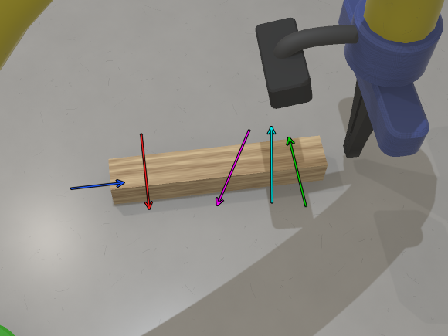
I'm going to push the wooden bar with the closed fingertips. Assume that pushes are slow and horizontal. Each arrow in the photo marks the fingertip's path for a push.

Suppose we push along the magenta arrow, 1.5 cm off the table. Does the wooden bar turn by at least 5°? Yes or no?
Yes
